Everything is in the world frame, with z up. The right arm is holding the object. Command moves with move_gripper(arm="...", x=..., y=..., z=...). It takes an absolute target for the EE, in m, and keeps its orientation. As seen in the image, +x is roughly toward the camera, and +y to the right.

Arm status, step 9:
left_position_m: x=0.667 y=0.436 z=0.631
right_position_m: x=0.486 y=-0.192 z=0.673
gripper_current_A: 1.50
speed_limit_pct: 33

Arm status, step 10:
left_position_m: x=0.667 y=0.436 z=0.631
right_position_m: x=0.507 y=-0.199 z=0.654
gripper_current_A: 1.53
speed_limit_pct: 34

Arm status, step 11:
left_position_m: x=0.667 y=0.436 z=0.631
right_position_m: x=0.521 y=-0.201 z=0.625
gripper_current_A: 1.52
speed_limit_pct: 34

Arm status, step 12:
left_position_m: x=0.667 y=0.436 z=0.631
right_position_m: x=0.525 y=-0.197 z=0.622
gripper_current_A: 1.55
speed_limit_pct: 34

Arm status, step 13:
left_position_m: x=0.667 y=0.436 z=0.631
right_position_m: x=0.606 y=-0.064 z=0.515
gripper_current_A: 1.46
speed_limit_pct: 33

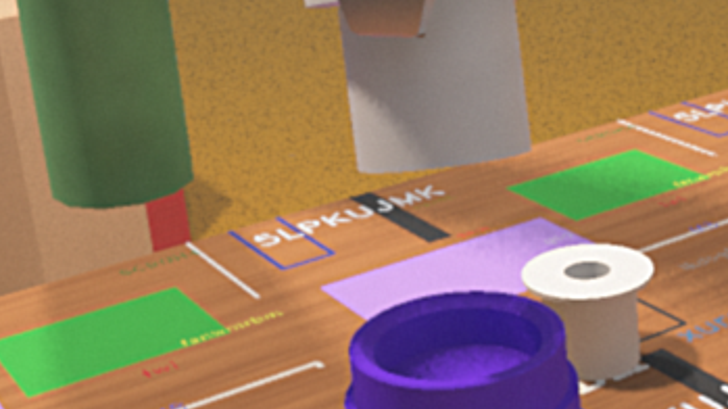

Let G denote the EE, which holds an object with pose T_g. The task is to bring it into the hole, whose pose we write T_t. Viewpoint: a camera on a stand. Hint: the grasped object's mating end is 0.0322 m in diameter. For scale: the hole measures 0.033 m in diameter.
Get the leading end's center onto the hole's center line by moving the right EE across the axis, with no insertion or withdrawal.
move_gripper(arm="right", x=0.606, y=-0.065, z=0.515)
